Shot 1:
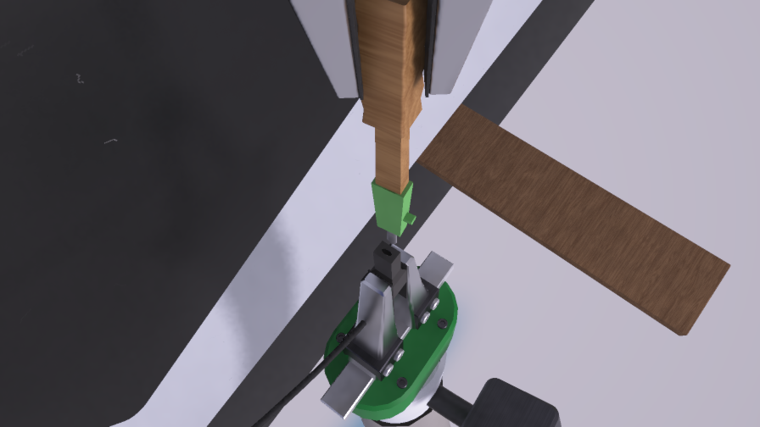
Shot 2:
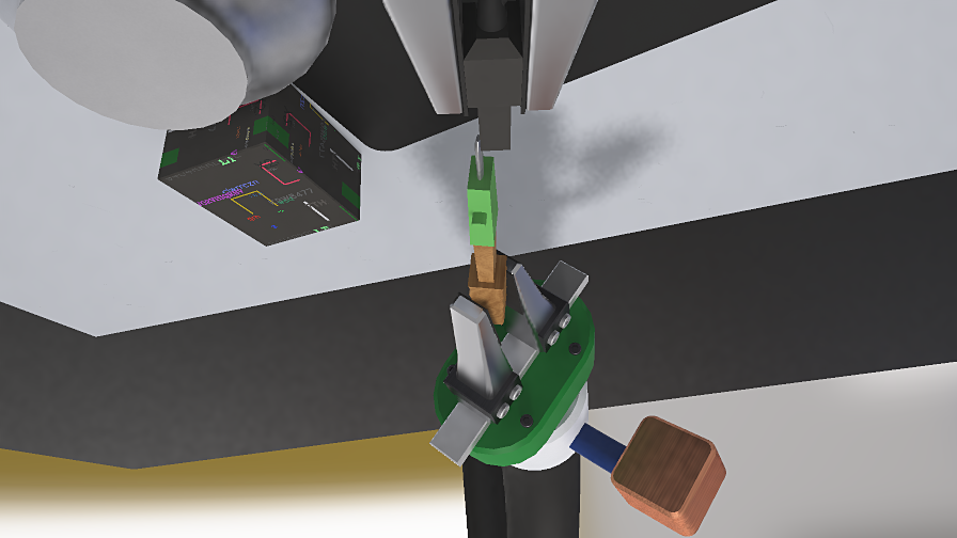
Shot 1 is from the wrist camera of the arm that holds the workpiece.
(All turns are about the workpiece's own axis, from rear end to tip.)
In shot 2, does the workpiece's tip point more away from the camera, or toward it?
toward
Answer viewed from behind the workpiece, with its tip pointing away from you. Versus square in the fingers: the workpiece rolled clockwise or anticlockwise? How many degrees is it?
clockwise, 30°
